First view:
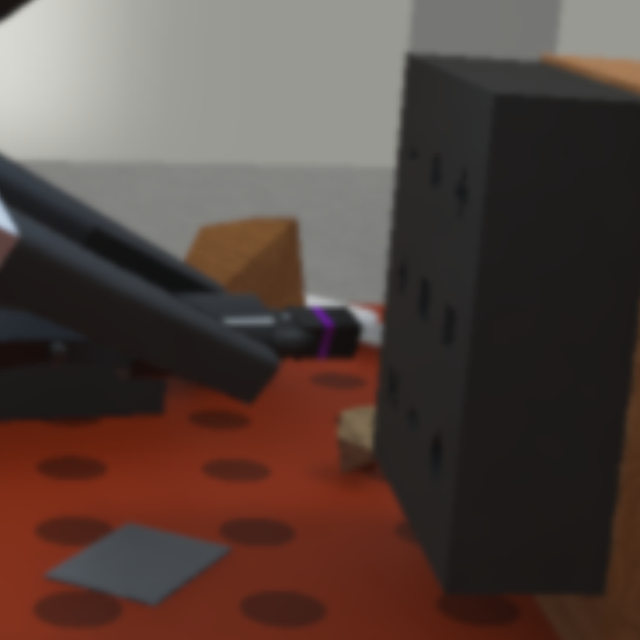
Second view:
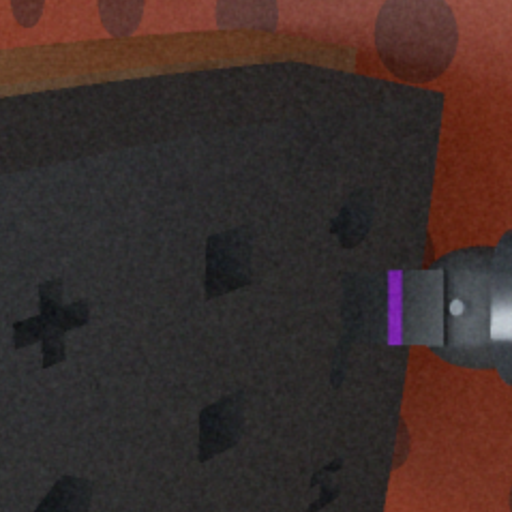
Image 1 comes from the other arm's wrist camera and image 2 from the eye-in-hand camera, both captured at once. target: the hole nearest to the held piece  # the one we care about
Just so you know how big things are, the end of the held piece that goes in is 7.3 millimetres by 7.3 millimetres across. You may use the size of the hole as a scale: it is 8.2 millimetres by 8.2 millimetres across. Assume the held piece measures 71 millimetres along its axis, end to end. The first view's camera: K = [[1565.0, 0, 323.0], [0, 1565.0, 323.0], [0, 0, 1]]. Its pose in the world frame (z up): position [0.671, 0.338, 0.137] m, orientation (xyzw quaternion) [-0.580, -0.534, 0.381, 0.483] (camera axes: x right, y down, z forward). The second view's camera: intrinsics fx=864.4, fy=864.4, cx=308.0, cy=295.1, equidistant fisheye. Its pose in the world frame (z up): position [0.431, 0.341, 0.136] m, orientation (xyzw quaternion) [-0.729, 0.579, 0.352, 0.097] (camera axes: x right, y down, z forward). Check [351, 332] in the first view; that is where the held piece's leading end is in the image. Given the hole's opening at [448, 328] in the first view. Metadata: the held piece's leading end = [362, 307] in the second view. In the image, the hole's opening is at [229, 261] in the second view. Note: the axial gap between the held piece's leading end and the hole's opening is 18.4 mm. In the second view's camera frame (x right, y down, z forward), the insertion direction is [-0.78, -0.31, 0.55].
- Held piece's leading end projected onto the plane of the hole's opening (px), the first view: [448, 335]
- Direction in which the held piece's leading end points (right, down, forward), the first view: [0.88, -0.01, 0.48]

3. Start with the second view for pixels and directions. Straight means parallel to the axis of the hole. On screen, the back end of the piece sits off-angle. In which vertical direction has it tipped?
Up

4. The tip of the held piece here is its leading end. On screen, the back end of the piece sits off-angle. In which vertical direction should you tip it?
Down

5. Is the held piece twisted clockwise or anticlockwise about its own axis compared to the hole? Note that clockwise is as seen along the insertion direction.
Clockwise

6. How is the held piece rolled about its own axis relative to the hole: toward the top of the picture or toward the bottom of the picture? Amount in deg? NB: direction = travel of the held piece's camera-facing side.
Up, 16°
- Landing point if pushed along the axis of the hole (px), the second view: [237, 258]
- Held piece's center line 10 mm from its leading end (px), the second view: [438, 307]

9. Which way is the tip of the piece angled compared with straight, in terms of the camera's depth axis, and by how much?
Away from the camera, 12°

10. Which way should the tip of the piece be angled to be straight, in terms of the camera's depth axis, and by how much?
Toward the camera, 12°
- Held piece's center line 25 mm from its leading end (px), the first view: [230, 334]

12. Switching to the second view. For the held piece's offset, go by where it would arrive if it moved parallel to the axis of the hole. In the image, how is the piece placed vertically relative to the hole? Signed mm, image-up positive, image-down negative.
+0.7 mm

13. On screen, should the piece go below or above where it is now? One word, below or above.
below

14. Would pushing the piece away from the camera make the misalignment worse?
Yes

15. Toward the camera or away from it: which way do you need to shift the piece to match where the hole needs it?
Toward
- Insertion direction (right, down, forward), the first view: [0.99, 0.04, 0.15]
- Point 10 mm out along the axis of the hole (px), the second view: [294, 286]

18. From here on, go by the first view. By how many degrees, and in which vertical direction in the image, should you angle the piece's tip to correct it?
3° down

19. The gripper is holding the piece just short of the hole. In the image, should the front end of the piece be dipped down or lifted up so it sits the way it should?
down
